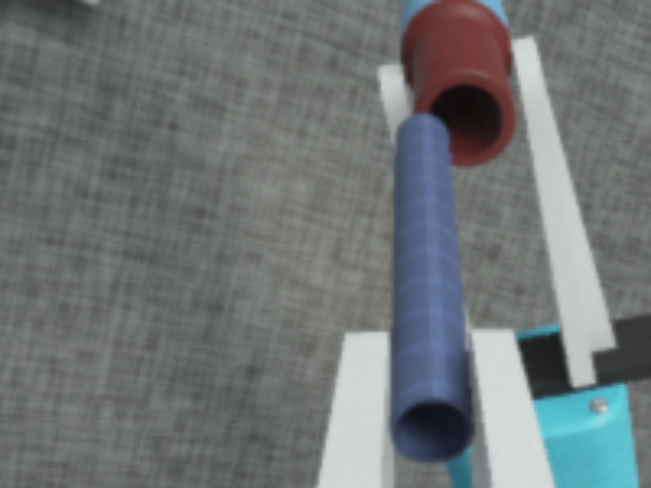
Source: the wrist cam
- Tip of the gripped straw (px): [421, 139]
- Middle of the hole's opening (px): [465, 120]
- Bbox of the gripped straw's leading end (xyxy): [395, 114, 448, 164]
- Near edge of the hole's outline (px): [462, 83]
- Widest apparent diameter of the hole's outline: 77 px
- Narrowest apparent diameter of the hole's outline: 73 px
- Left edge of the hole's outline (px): [426, 123]
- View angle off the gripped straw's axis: 22°
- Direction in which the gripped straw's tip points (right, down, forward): [-0.10, -0.56, 0.82]
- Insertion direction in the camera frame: [-0.10, -0.56, 0.82]
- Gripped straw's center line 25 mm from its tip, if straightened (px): [424, 200]
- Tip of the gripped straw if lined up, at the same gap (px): [465, 122]
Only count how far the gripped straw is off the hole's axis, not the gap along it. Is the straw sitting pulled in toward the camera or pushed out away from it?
Pushed out away from the camera, 2.7 mm.
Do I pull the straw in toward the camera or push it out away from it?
Pull it in toward the camera, 2.7 mm.
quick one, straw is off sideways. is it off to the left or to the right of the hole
to the left
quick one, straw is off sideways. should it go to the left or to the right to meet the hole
to the right
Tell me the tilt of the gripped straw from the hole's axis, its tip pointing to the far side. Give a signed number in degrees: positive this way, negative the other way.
0
